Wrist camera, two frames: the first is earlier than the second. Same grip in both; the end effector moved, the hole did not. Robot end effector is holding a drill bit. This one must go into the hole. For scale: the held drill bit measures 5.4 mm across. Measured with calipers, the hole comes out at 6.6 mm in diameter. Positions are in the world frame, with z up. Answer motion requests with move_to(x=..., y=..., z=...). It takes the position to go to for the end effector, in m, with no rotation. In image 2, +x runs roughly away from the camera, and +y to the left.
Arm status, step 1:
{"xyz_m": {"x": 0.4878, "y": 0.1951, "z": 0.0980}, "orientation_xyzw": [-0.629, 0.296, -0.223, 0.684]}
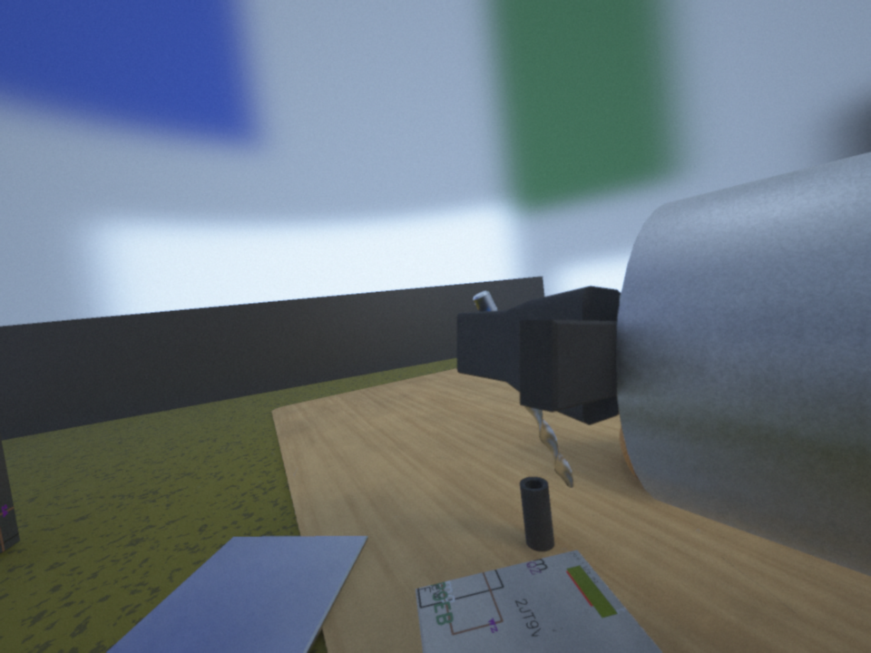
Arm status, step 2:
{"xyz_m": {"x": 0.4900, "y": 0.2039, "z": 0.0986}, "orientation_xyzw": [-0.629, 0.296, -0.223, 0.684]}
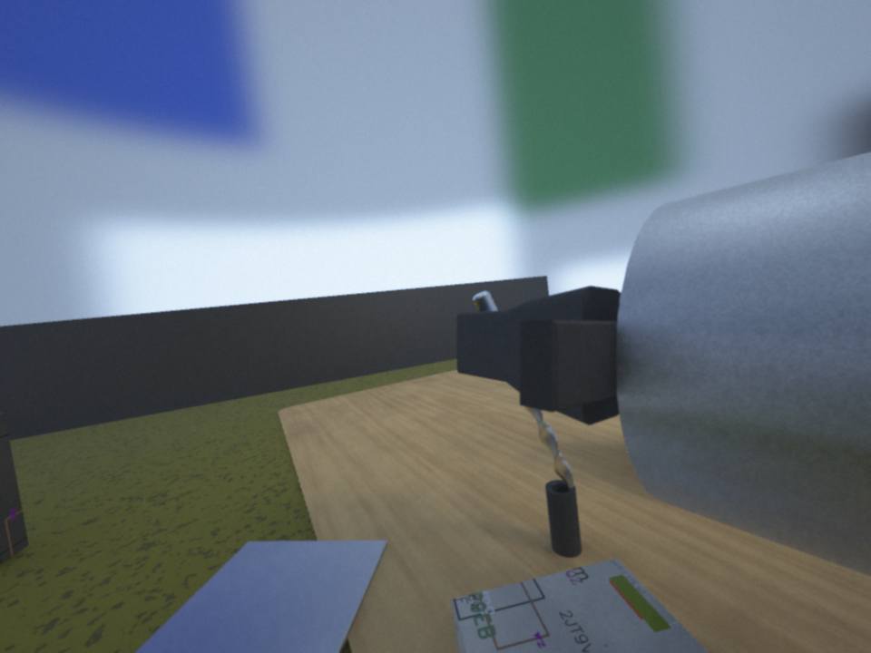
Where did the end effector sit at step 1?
{"x": 0.4878, "y": 0.1951, "z": 0.0980}

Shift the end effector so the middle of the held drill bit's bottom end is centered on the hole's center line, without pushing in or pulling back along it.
move_to(x=0.4926, y=0.2065, z=0.0986)
